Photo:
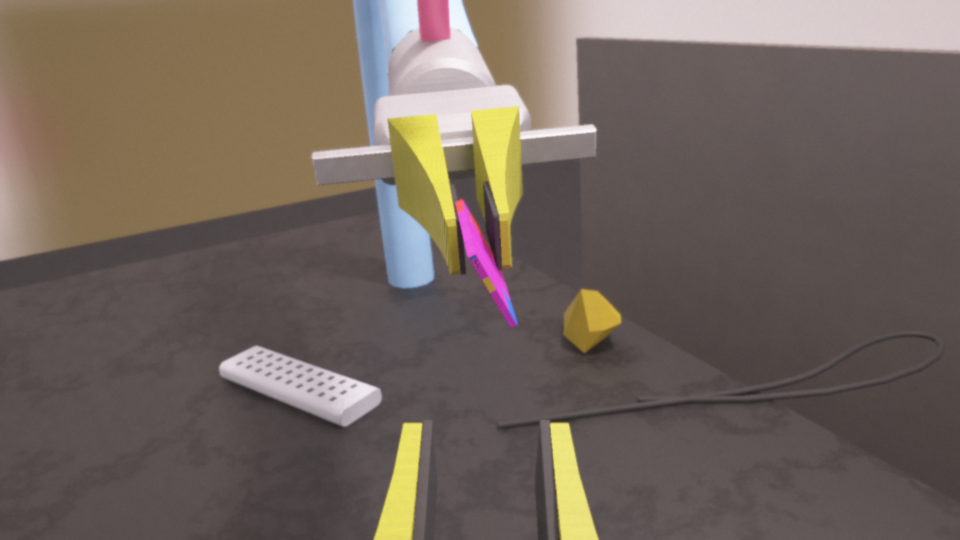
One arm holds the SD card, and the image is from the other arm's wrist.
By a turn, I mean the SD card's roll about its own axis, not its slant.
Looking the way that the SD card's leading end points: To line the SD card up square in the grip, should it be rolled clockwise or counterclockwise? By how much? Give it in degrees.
Counterclockwise, 23°
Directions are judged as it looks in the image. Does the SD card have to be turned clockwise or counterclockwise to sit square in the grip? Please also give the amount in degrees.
Clockwise, 23°
